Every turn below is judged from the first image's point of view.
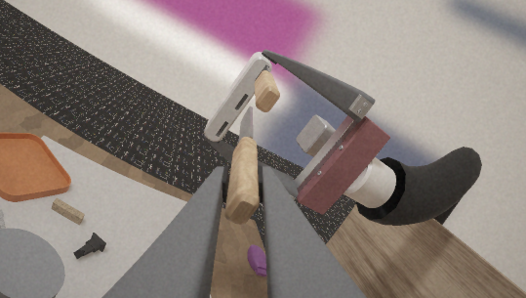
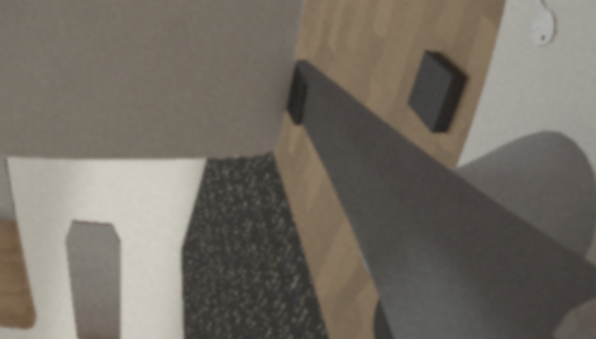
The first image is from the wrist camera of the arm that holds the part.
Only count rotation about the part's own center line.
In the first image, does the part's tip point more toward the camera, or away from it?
Away
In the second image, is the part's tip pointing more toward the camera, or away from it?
Toward
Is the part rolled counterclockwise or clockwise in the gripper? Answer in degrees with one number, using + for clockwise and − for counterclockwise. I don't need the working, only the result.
30
